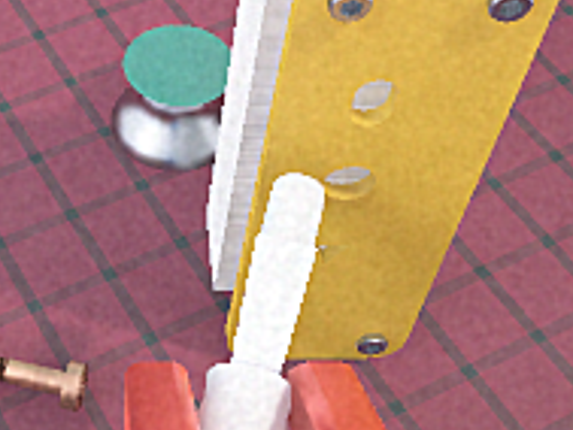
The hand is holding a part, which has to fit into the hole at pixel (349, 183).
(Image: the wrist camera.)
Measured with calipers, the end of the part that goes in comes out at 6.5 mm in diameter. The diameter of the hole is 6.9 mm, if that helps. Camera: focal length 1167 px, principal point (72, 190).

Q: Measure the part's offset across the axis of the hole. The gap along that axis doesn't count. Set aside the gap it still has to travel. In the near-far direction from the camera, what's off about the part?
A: It's too near the camera.
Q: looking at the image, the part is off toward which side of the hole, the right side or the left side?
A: the left side
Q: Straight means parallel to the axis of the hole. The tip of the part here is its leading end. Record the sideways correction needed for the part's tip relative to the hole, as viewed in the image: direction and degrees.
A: Left, 17°
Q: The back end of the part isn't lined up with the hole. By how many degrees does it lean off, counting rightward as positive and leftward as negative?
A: -17°
